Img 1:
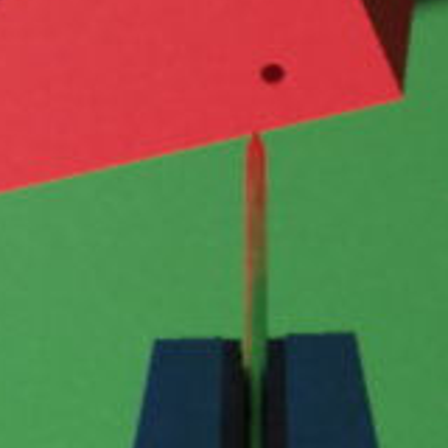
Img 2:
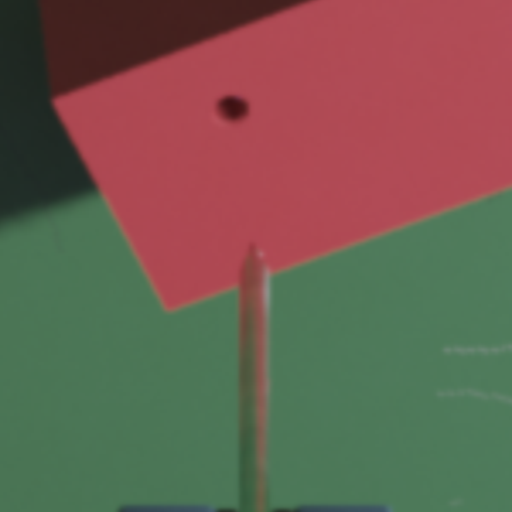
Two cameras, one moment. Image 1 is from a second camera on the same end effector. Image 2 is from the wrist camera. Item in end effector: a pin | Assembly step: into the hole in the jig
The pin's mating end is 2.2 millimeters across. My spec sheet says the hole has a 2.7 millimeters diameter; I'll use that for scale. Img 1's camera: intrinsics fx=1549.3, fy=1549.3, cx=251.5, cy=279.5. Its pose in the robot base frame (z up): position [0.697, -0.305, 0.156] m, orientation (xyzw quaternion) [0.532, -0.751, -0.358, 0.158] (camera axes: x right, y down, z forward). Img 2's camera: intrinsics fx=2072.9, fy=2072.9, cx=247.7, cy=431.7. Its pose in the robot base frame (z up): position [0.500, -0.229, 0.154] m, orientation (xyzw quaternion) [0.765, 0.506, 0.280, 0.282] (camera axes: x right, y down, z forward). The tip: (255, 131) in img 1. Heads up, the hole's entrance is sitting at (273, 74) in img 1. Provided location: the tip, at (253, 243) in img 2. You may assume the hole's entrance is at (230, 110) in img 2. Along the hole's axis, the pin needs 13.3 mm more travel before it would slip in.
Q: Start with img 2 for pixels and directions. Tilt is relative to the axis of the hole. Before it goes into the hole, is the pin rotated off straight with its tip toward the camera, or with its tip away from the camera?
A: It's rotated with its tip away from the camera.
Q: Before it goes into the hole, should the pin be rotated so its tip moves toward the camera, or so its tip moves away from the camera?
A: It should be rotated so its tip moves toward the camera.
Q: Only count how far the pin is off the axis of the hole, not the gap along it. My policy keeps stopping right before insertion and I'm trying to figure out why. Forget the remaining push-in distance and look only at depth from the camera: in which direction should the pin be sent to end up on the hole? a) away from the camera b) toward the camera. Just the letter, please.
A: b
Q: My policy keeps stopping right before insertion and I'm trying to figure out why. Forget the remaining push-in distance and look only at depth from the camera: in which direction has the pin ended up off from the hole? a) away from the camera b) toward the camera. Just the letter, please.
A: a
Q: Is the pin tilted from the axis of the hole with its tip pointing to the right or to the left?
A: Right
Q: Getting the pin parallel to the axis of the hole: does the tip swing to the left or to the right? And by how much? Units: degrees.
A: Left, 8 degrees
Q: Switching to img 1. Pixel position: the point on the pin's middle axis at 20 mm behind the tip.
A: (256, 266)
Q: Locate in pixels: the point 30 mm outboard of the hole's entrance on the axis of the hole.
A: (233, 261)
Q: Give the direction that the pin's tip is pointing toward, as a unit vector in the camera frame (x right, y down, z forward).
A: [0.00, -0.72, 0.70]
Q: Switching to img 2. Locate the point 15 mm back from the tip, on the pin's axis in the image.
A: (253, 376)
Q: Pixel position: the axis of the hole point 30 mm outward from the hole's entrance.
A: (287, 364)
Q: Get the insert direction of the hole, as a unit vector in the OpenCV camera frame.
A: [-0.14, -0.72, 0.68]
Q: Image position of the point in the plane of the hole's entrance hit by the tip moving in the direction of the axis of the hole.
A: (230, 138)
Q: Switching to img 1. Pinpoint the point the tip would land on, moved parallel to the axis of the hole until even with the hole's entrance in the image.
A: (272, 53)
